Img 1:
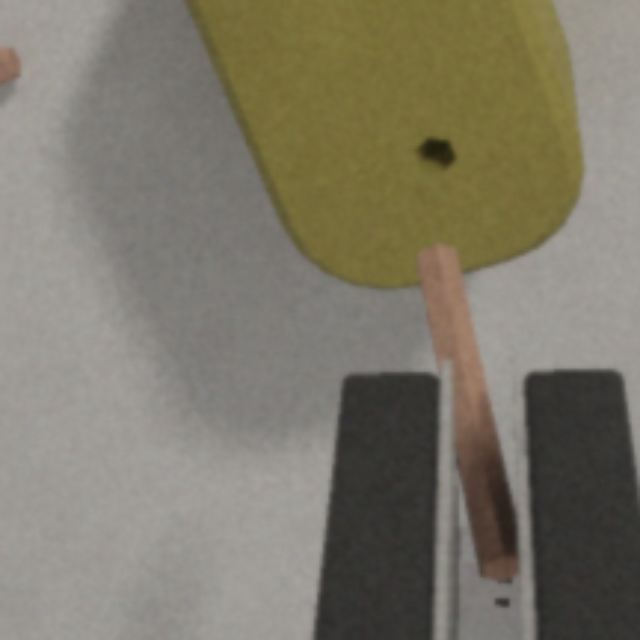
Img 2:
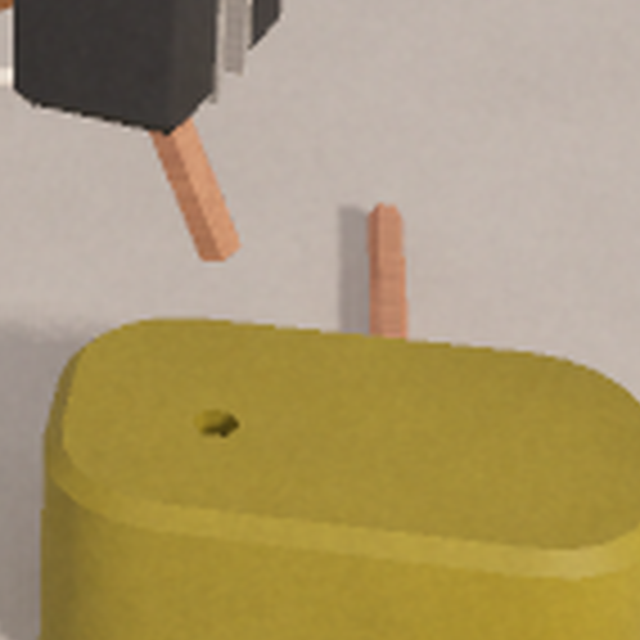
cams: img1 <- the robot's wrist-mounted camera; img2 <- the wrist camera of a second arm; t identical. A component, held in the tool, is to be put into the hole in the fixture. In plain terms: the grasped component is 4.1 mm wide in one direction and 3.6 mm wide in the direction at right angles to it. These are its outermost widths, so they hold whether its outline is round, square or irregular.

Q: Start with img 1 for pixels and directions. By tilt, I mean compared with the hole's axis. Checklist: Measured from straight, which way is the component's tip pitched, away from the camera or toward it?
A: The tip is pitched 18° toward the camera.
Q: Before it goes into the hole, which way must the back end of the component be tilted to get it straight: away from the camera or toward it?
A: The back end must be tilted 18° toward the camera.
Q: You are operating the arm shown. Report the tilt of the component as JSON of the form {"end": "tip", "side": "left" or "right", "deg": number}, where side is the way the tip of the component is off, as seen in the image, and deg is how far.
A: {"end": "tip", "side": "left", "deg": 12}
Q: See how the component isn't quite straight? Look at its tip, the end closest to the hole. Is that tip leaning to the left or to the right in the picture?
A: Left
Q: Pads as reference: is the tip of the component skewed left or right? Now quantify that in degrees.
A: Left, 10°
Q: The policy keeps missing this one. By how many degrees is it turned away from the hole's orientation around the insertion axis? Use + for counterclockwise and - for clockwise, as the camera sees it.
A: -16°
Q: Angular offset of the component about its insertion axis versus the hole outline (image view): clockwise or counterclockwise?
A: clockwise
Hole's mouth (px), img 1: [435, 155]
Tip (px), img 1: [436, 256]
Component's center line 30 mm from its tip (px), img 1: [501, 561]
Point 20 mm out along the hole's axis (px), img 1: [430, 263]
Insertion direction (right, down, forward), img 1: [0.07, -0.34, 0.94]
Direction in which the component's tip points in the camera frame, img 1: [-0.13, -0.61, 0.78]
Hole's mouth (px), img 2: [215, 423]
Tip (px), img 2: [220, 250]
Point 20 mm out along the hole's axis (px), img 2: [227, 230]
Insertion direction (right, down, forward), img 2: [0.02, 0.87, 0.50]
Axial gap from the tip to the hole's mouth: 18.2 mm
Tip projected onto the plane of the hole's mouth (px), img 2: [209, 424]
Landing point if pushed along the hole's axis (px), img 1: [440, 158]
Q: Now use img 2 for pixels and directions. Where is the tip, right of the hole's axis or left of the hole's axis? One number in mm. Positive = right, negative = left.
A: -0.5
